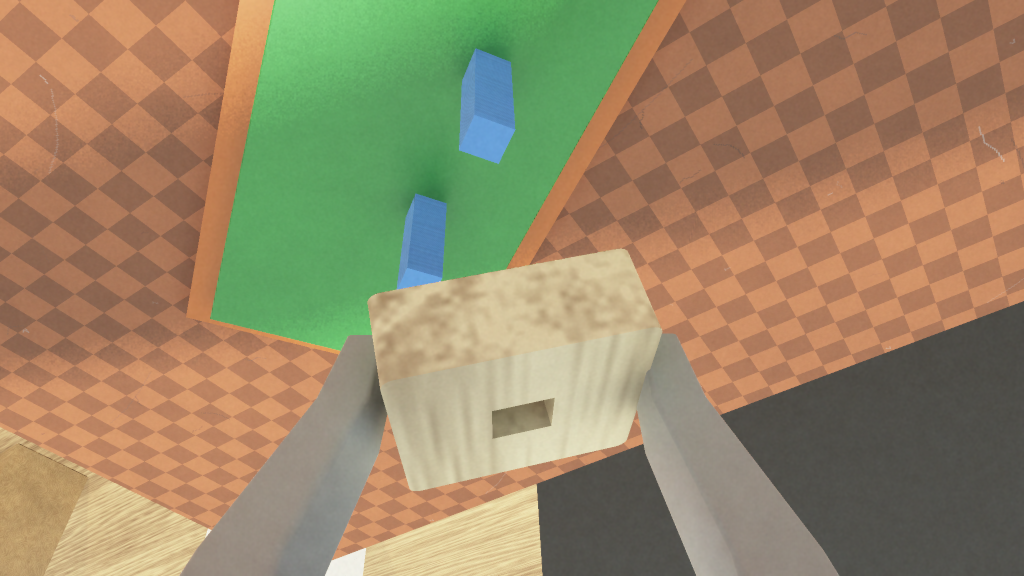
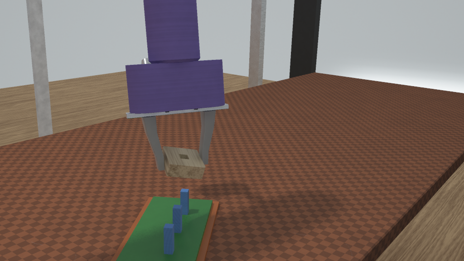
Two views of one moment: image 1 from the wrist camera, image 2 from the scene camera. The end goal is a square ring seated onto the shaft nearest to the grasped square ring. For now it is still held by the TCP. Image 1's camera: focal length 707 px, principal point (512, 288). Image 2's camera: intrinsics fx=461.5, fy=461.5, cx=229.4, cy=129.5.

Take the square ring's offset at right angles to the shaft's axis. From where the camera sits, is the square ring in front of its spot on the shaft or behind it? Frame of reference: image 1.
behind
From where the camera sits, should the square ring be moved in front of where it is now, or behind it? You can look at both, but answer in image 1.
in front
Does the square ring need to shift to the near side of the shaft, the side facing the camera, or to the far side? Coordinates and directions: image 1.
near
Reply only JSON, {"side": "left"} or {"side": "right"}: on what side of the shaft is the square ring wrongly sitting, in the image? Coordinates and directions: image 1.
{"side": "right"}
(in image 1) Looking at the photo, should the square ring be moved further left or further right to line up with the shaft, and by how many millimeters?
Further left, 2.3 mm
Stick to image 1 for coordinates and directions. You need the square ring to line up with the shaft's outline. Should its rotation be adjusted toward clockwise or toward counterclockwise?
It should be adjusted toward clockwise.
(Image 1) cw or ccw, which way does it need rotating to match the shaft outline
cw
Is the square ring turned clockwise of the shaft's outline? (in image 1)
No.
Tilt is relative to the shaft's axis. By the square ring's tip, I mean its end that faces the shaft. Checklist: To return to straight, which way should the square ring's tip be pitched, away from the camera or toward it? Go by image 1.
The tip should be pitched 10° away from the camera.
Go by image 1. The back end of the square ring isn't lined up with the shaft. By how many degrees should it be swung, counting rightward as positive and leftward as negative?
-12°
